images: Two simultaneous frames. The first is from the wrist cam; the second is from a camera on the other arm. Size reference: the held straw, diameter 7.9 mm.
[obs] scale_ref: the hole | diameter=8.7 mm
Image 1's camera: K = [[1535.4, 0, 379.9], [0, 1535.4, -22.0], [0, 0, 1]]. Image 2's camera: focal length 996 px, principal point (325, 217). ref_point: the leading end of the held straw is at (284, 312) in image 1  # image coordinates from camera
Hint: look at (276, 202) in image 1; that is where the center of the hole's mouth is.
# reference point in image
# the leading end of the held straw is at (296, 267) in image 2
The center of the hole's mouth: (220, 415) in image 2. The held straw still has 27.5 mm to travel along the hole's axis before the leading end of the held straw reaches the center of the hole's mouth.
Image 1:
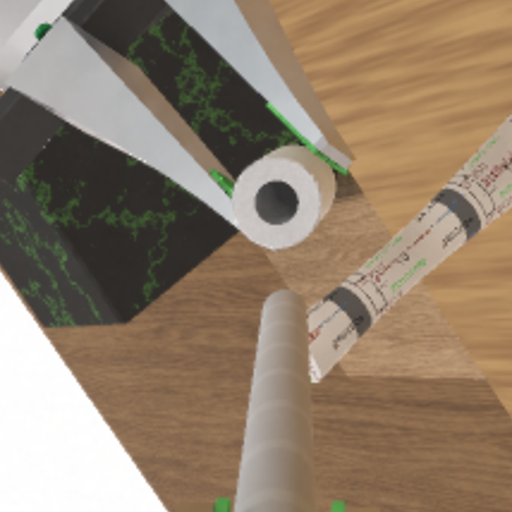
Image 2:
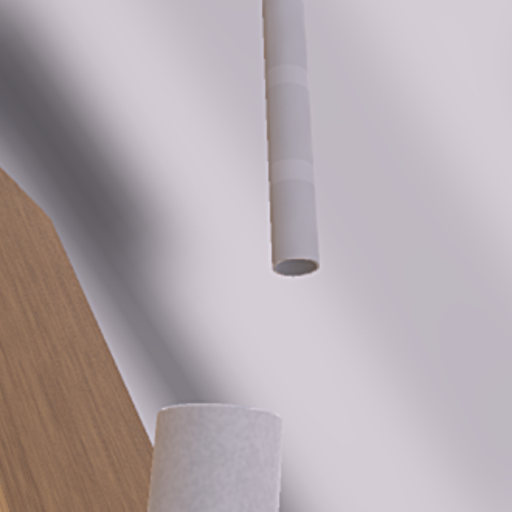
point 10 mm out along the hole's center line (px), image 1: (269, 208)
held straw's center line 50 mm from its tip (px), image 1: (282, 365)
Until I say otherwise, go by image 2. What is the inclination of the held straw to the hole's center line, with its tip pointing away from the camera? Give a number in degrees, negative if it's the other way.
-4.3
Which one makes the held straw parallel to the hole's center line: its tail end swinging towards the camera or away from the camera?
towards
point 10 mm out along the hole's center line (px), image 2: (225, 346)
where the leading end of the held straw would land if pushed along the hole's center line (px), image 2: (287, 434)
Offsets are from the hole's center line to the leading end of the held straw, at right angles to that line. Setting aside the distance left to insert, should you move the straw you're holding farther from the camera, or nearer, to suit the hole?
Nearer
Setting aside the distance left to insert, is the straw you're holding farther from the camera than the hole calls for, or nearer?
Farther
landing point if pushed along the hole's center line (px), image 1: (301, 286)
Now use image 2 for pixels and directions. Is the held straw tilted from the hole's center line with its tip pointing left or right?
right
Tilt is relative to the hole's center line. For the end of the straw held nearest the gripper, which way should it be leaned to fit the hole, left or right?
right
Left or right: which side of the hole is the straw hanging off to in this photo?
right
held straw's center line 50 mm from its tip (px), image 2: (283, 21)
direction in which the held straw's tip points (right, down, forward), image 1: [-0.05, 0.06, 1.00]
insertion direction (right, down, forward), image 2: [-0.04, 0.93, -0.37]
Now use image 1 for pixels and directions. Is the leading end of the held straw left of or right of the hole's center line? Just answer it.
right
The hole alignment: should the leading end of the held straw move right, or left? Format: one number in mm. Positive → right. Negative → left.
-5.0
